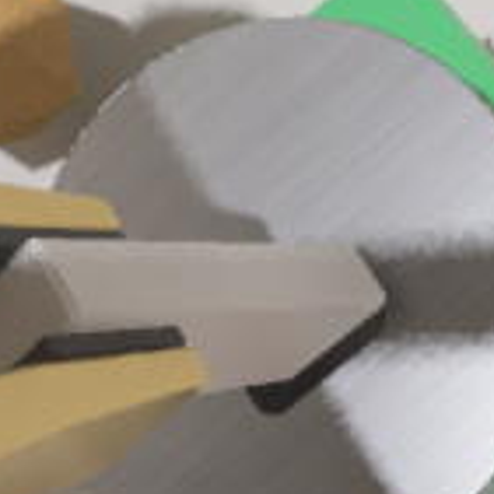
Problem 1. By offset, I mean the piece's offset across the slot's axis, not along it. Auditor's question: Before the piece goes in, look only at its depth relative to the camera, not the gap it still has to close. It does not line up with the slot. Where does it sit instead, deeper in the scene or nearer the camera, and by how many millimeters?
Nearer the camera, 3 mm
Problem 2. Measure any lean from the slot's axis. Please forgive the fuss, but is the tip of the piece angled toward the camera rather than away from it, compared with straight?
Yes
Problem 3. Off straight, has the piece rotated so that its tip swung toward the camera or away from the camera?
Toward the camera
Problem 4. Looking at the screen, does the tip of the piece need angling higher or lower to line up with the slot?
Lower
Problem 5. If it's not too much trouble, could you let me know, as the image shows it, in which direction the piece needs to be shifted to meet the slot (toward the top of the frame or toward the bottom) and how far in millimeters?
Toward the bottom of the frame, 4 mm
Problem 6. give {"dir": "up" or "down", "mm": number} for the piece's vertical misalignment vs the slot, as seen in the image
{"dir": "up", "mm": 4}
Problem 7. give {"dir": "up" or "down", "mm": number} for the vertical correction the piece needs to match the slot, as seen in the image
{"dir": "down", "mm": 4}
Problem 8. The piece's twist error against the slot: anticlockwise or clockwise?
The twist error is clockwise.
